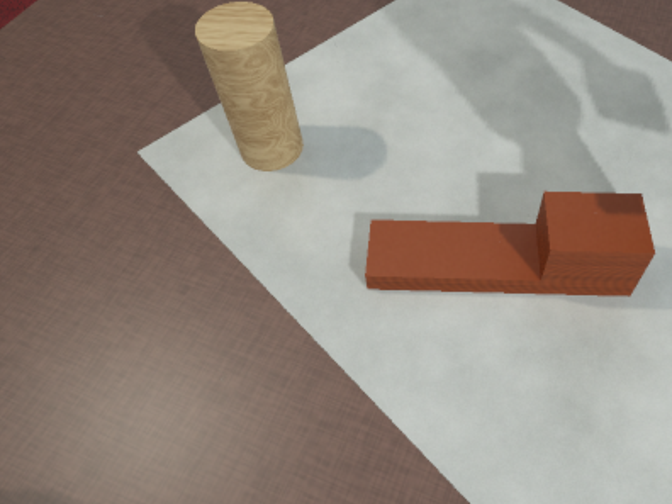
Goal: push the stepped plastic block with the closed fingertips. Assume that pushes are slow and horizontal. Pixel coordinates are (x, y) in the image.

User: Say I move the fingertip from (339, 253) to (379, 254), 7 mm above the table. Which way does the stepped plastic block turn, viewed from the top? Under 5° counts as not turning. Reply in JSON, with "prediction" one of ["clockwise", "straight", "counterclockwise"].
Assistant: {"prediction": "straight"}
